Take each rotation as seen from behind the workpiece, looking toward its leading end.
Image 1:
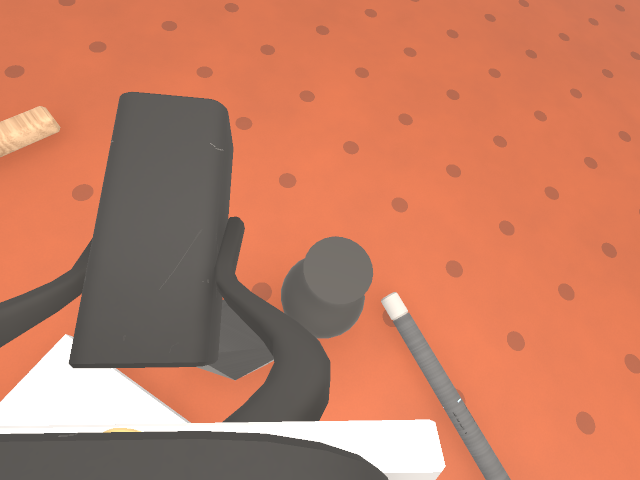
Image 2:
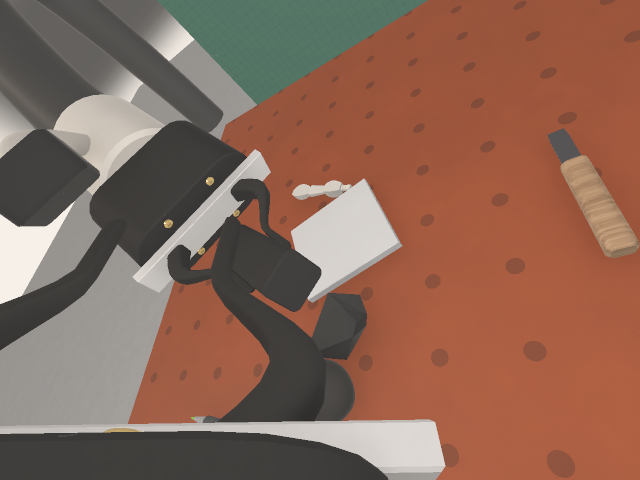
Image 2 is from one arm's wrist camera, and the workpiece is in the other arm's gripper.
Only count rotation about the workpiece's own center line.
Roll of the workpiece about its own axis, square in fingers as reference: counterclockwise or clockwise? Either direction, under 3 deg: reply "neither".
Clockwise
